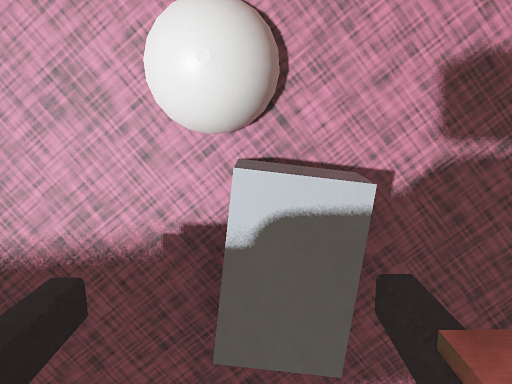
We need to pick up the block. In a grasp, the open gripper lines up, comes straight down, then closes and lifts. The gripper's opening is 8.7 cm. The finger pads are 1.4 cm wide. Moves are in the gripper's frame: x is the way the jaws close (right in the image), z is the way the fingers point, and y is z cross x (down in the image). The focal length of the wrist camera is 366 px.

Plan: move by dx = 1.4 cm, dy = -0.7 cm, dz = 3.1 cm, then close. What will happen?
It's held firmly, and lifts cleanly.

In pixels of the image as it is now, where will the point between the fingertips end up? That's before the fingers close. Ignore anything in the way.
[271, 240]

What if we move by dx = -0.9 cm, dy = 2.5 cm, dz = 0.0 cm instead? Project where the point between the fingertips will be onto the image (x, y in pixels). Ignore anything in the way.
[202, 370]

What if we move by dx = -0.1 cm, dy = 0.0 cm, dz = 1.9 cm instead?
[232, 271]

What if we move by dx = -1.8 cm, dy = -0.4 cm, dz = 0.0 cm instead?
[171, 283]

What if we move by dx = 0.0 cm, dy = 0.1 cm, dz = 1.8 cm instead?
[234, 274]

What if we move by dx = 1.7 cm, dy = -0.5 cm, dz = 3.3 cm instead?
[281, 243]

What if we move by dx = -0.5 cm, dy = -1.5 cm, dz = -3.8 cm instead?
[185, 318]
